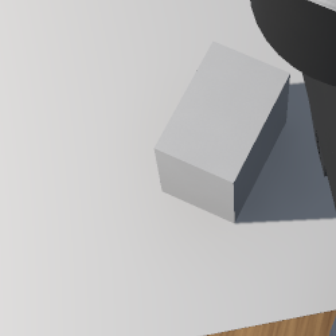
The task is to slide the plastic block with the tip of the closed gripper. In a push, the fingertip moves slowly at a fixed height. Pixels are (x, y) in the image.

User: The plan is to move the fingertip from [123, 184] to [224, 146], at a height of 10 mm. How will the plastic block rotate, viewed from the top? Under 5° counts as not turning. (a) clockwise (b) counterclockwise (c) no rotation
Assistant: b
